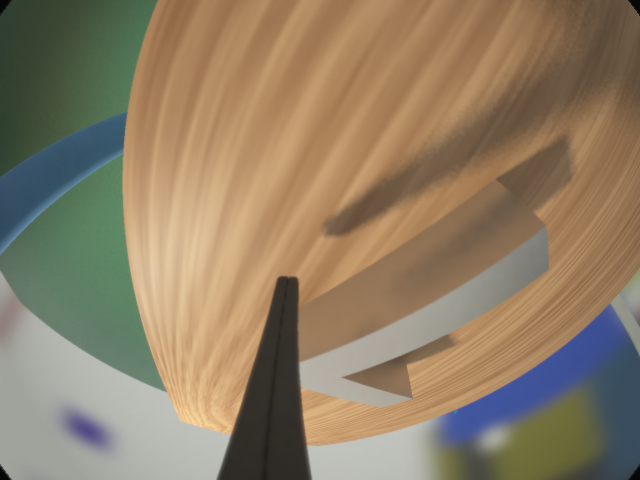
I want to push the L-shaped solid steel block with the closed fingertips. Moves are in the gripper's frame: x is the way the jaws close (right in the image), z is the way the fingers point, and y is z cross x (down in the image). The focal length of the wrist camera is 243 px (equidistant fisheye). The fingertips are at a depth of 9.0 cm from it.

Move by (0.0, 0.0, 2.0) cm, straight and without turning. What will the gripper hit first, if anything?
The table

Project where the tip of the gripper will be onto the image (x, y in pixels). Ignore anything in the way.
(293, 247)

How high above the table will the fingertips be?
-0.5 cm

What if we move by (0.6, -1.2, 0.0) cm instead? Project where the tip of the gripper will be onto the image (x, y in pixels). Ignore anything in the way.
(304, 258)

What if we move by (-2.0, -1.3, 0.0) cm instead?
(230, 254)

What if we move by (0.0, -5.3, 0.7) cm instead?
(284, 130)

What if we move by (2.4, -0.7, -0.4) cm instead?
(355, 278)
